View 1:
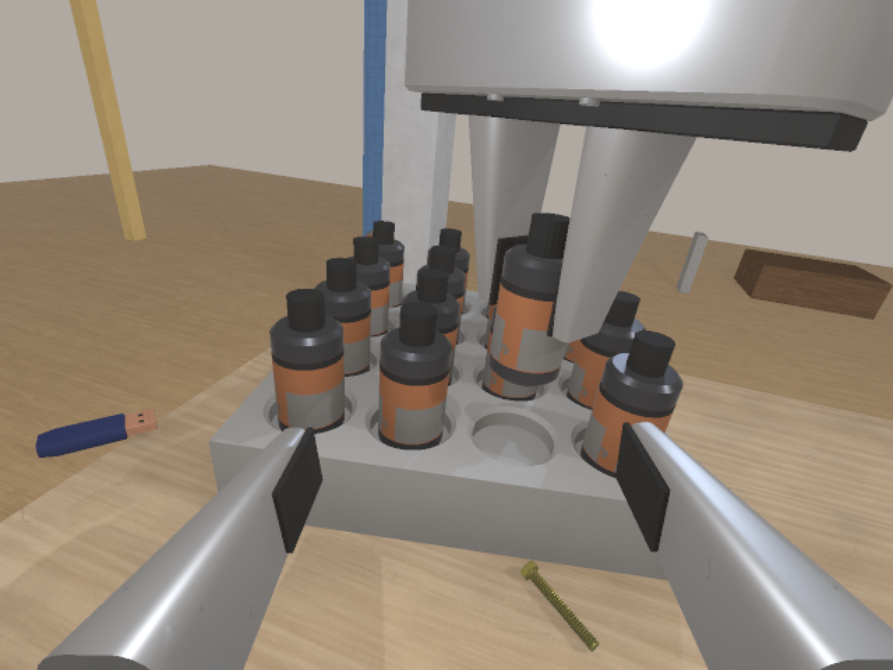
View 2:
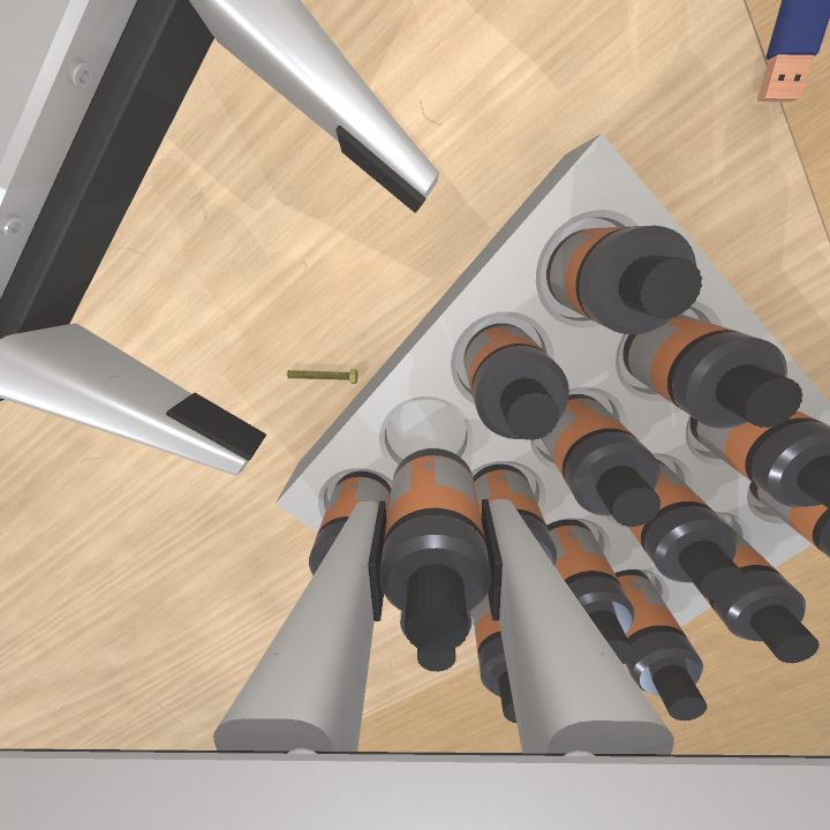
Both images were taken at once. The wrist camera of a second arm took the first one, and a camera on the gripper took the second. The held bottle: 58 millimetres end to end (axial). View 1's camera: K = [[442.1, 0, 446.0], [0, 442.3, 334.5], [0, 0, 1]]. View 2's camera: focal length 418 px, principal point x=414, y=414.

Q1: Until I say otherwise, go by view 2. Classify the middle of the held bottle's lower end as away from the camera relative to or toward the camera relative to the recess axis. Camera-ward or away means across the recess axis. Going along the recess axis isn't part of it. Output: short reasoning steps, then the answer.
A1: View 2: leading end at x=432, y=480, recess at x=426, y=440
View 1: leading end at x=522, y=370, recess at x=513, y=433
Let g be the gap along the axis, d the offset away from view 2's camera, and s the offset to the right in view 2
s ≈ 2.4 mm
In view 2 it looks 13.5 mm out along the axis: 0.45 g + 0.89 d - 0.01 s = 13.5
In view 1 it looks 23.9 mm out along the axis: 0.8 g + 0.47 d + 0.38 s = 23.9
Solving: g = 28.2 mm, d = 0.9 mm
Answer: Away
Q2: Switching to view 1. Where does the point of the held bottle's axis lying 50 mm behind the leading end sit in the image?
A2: x=548, y=240
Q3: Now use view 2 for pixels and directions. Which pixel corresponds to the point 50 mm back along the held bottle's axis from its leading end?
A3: x=435, y=600
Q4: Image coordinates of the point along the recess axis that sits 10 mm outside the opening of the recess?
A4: x=425, y=452
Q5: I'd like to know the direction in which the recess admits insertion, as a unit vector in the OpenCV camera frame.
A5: [0.03, -0.39, 0.92]
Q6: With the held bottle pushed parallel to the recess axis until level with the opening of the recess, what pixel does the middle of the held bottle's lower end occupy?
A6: x=432, y=442
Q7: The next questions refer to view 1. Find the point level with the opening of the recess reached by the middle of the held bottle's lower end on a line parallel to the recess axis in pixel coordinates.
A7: x=511, y=429
